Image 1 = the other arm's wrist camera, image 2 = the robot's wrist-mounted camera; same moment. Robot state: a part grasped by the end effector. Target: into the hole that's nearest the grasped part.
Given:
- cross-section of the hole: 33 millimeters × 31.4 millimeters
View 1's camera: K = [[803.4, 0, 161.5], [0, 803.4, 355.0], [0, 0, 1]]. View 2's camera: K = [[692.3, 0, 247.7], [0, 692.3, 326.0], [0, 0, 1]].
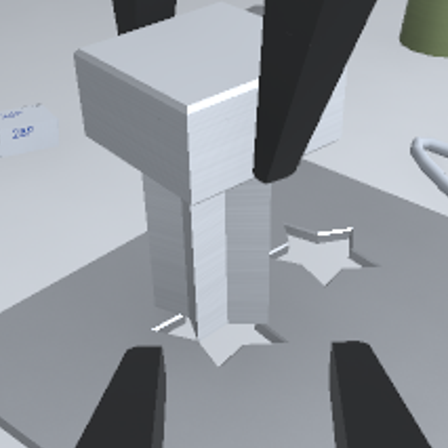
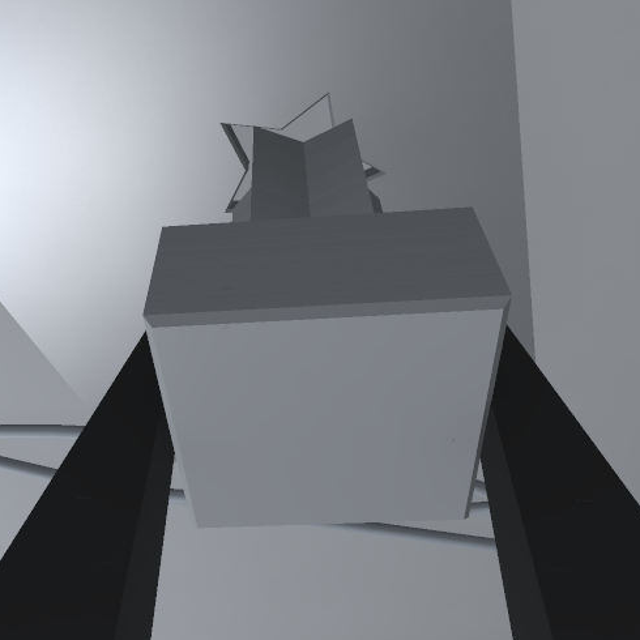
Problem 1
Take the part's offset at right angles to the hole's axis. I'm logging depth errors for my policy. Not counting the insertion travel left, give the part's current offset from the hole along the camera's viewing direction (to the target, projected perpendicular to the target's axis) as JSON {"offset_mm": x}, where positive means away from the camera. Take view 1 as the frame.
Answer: {"offset_mm": 1.0}
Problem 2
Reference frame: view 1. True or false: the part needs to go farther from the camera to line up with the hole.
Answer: False
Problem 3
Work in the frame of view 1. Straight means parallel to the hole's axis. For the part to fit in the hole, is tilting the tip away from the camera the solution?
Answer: No
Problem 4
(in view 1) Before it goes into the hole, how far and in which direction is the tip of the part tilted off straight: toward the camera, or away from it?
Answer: 3° away from the camera
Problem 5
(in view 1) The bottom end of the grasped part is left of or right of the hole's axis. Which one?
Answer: Left
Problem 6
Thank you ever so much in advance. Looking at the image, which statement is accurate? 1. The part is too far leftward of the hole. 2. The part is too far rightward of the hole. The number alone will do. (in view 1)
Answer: 1
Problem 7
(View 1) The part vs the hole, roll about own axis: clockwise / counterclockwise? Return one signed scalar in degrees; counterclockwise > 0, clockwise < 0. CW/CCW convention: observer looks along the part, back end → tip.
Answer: -14
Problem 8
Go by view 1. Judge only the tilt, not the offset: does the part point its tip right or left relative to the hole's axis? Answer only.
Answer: Right
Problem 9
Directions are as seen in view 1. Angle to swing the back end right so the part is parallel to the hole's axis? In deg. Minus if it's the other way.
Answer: 7
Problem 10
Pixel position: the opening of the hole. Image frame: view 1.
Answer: (221, 322)
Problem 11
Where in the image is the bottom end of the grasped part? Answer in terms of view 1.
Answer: (215, 303)
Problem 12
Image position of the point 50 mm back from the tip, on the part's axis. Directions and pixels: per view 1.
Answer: (209, 120)
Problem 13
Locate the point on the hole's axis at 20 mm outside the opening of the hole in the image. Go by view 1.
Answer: (228, 257)
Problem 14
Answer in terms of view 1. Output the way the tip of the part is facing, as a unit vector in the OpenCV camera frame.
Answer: [0.07, 0.74, 0.67]
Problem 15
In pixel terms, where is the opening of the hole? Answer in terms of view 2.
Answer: (295, 171)
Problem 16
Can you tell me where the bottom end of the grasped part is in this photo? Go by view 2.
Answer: (304, 182)
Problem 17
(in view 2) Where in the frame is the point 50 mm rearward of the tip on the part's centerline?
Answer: (319, 351)
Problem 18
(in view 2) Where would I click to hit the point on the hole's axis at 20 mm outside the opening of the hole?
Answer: (294, 234)
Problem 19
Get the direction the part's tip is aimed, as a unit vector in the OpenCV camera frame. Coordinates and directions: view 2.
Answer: [0.02, -0.64, 0.77]
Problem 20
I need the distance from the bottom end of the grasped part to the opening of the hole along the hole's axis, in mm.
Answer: 5.0 mm
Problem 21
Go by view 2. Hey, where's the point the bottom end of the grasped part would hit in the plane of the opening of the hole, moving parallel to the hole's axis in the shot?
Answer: (304, 168)
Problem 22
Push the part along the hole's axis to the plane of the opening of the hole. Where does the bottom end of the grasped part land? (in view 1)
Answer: (214, 319)
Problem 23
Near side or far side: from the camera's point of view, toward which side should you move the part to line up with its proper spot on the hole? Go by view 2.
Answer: Far side
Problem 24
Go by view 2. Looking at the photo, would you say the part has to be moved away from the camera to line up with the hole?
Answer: Yes
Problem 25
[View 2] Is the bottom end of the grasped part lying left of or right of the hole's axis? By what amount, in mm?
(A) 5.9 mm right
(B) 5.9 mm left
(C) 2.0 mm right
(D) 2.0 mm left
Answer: C
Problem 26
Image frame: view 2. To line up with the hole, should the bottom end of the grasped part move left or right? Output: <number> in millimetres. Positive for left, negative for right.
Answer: 2.0
